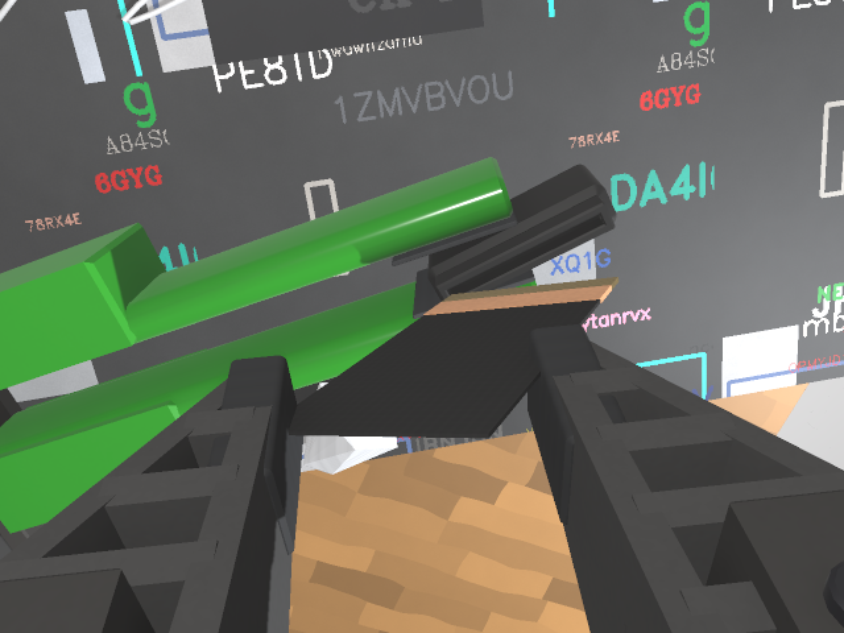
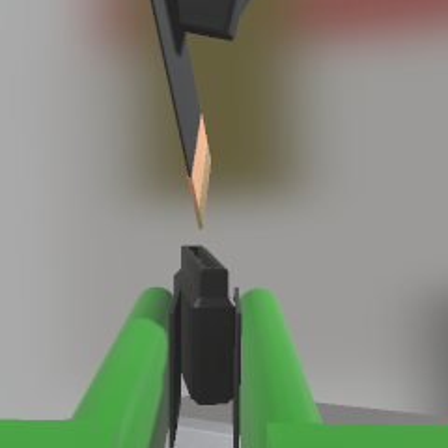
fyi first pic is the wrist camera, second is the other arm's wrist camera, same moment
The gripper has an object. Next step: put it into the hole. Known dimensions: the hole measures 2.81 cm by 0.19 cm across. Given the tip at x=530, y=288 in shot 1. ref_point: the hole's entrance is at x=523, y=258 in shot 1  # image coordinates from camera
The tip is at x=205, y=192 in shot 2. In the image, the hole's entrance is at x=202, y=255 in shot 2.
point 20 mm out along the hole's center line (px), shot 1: x=538, y=305
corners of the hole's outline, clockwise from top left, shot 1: x=446, y=291, x=599, y=214, x=604, y=224, x=452, y=300
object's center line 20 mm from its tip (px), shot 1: x=477, y=334
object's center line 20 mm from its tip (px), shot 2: x=184, y=89
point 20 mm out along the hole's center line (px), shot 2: x=203, y=148
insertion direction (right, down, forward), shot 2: [-0.01, 0.98, 0.17]
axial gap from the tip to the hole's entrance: 12 mm
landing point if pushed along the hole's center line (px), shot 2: x=204, y=256
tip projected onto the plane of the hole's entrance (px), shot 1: x=522, y=261

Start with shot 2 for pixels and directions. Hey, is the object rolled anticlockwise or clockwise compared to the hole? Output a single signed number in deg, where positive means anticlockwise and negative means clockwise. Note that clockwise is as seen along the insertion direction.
-13

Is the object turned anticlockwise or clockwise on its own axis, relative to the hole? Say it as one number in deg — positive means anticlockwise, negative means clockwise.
-13

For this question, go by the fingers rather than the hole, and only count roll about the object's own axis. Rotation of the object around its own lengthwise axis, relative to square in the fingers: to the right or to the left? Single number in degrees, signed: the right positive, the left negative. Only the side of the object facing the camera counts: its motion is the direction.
9

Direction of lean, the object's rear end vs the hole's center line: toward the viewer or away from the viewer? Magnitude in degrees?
24 degrees toward

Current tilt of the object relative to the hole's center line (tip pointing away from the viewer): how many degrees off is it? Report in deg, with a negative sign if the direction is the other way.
24

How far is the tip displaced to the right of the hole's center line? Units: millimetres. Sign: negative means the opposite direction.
0

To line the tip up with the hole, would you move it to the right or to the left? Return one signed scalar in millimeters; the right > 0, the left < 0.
0
